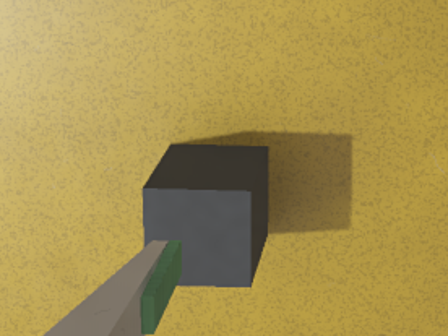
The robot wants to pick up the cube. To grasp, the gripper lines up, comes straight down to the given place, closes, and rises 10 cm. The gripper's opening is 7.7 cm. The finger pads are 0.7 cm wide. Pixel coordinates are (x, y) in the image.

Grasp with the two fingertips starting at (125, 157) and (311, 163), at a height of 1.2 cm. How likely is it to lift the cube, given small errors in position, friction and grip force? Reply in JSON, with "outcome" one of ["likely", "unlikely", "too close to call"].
{"outcome": "likely"}
